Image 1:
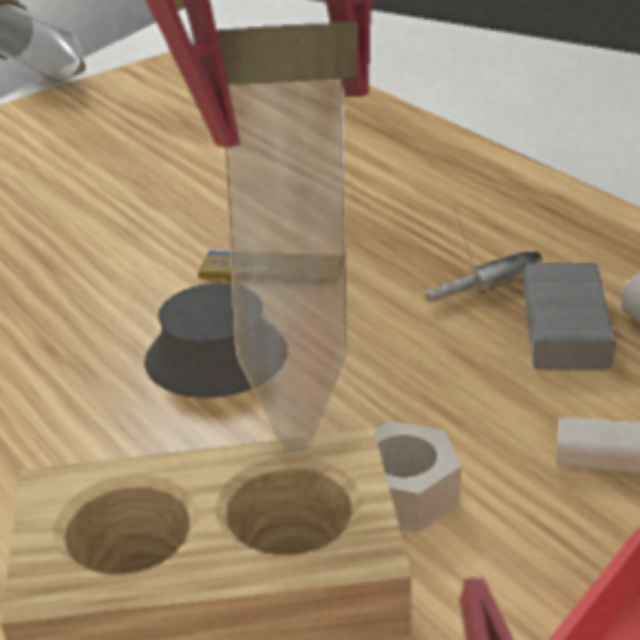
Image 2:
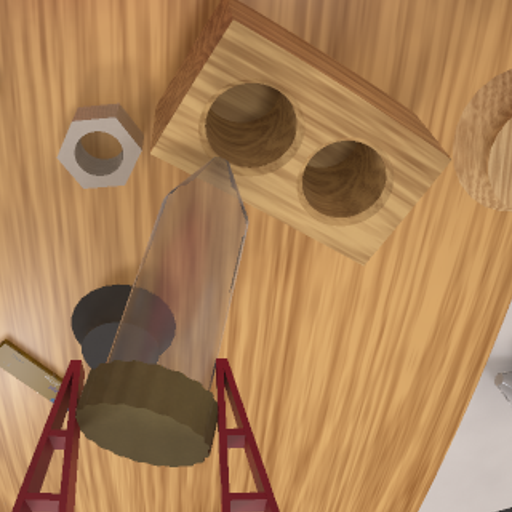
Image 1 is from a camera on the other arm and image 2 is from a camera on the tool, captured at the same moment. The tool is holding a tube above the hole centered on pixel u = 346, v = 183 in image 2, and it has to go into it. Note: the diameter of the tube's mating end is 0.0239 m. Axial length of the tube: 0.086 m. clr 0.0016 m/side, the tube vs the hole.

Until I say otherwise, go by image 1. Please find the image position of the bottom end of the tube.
[295, 447]
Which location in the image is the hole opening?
[125, 522]
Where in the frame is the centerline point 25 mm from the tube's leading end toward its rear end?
[291, 335]
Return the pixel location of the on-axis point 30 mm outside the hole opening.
[102, 410]
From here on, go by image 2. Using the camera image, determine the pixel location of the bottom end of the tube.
[219, 164]
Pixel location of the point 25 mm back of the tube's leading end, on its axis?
[201, 226]
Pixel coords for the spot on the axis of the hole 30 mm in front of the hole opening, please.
[368, 235]
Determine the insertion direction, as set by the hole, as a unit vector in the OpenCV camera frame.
[-0.01, -0.59, 0.81]
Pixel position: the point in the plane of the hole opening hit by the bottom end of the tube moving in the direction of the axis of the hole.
[218, 158]
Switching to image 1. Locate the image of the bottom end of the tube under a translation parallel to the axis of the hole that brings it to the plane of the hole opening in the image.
[297, 462]
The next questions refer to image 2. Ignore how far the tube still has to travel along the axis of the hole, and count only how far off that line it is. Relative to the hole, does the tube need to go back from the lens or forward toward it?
Back from the lens, 19.9 mm.
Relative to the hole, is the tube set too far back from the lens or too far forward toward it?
Too far forward toward the lens, 19.9 mm.
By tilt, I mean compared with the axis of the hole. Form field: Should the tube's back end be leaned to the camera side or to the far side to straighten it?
The back end should be leaned 11° to the camera side.
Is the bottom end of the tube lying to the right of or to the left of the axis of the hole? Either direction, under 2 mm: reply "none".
Left
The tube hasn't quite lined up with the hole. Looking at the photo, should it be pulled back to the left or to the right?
It should be pulled back to the right.
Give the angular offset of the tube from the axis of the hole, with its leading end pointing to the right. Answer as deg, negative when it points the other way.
+17
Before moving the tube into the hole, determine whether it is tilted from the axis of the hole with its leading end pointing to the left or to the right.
Right
